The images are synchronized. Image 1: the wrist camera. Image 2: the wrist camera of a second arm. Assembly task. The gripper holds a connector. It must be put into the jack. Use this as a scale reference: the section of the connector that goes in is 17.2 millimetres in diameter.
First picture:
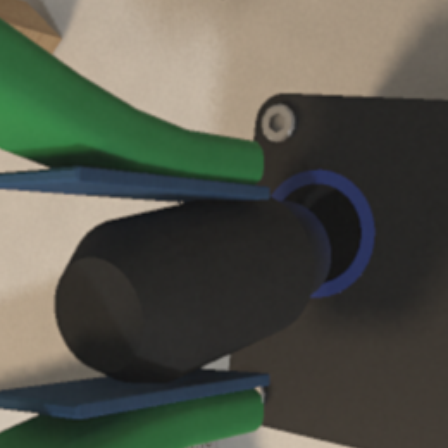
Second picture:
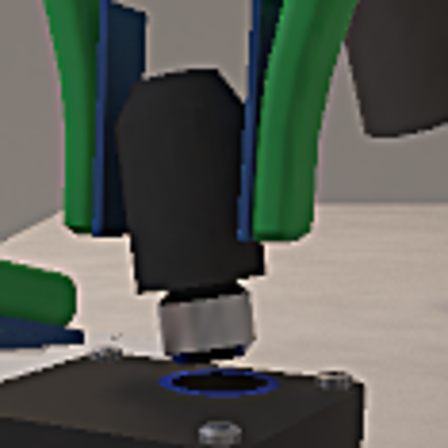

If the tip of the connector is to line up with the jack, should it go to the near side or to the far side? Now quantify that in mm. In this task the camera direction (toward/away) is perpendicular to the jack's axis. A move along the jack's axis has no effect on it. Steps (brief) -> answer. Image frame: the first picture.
The first picture: tip at (293, 248), jack at (315, 233)
The second picture: tip at (211, 360), jack at (219, 382)
Let g be the gap along the axis, d the offset away from the first picture's camera, and s the offset downward in the first picture
s ≈ 2.7 mm
In the first picture it looks 3.5 mm out along the axis: 0.44 g + 0.9 d - 0.02 s = 3.5
In the second picture it looks 4.1 mm out along the axis: 0.98 g + 0.2 d + 0.08 s = 4.1
Solving: g = 3.5 mm, d = 2.2 mm
Final answer: Near side, 2.2 mm

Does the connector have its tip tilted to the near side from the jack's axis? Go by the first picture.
Yes

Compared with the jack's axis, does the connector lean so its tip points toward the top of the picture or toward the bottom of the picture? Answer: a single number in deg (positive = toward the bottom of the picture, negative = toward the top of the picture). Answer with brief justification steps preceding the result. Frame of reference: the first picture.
Tip at (293, 248)
50 mm back along its center line: (102, 313)
If it were straight, that would be at (116, 244)
The difference has a component of 70.9 px toward the bottom of the picture
At about 7.64 px/mm, that's 70.9 / 7.64 = 9.3 mm
Its tail end leans asin(9.3 / 50) = 11° that way, so its tip points toward the top of the picture
Final answer: -11

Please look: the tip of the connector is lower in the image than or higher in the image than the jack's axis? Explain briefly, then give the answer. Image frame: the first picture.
Tip at (293, 248), jack at (315, 233)
Gap along the axis ≈ 3.5 mm
Pushed straight in, it lands at (302, 248)
Its miss has a component of 15.5 px toward the bottom of the picture
Scale that way ≈ 5.77 px/mm
Offset = 15.5 / 5.77 = 2.7 mm
Final answer: Lower
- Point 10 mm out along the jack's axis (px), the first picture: (288, 232)
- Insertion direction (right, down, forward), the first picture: [0.53, 0.00, 0.85]
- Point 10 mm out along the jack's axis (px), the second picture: (220, 328)
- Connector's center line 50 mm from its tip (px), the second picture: (175, 84)
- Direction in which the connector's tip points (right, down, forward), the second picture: [0.15, 0.98, 0.14]
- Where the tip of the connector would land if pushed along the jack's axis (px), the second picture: (210, 378)

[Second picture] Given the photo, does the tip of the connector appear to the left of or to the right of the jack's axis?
Left

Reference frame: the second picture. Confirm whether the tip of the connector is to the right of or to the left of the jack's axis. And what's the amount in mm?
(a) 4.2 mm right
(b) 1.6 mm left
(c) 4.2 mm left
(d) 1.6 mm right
b

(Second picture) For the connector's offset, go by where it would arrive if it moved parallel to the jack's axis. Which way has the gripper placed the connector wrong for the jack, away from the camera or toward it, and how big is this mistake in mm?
Away from the camera, 3.1 mm.

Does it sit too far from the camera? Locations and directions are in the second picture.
Yes.
